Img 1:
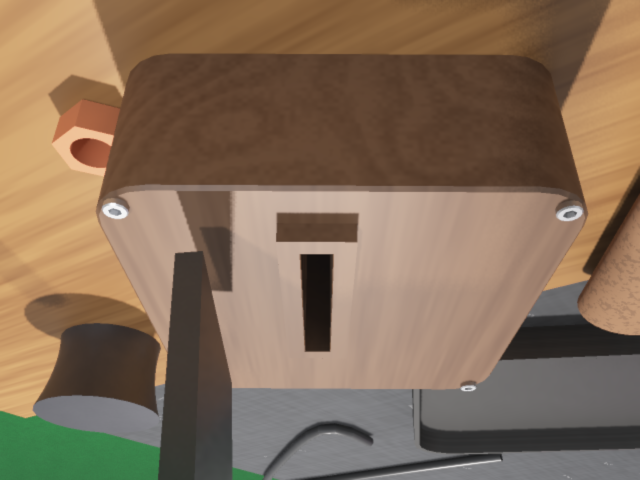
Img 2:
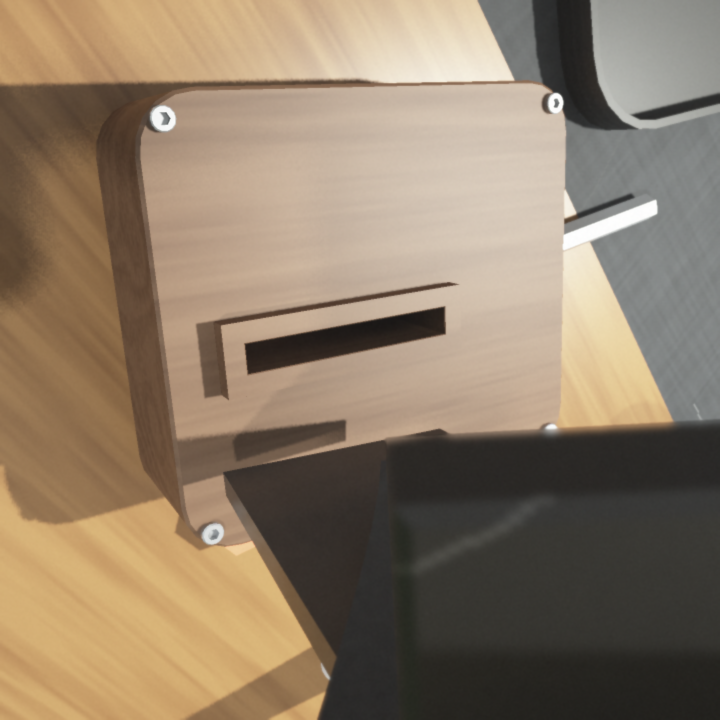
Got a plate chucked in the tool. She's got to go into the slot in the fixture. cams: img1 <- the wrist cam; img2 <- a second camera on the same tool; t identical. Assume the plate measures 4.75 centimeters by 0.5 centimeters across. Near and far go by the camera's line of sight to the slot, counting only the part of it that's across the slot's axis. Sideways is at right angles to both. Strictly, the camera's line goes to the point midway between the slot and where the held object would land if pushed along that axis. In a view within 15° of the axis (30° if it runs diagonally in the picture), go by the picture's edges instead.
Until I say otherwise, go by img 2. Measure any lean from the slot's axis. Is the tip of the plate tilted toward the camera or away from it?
away
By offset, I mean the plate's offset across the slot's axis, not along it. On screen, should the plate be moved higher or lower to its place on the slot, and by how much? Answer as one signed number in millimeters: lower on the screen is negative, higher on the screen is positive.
+24 mm
